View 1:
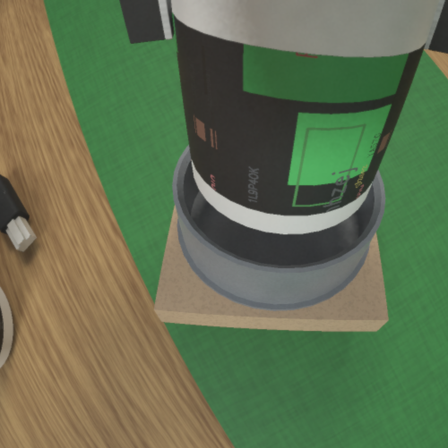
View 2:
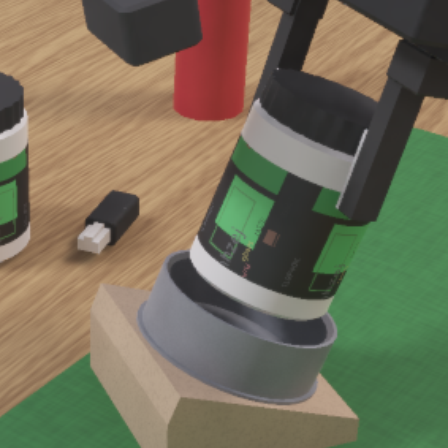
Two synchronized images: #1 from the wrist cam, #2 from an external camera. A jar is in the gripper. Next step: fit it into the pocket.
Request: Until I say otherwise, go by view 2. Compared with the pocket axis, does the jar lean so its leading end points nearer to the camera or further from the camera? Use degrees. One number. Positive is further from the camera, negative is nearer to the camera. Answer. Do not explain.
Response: 0
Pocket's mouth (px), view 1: (281, 176)
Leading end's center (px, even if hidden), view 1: (282, 163)
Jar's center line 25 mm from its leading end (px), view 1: (290, 103)
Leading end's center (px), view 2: (256, 283)
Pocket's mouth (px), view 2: (250, 296)
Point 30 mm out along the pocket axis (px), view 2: (279, 233)
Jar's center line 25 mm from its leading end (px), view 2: (281, 230)
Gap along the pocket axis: 6.4 mm
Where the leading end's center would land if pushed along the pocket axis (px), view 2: (250, 296)
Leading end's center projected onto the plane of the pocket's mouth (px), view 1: (281, 175)
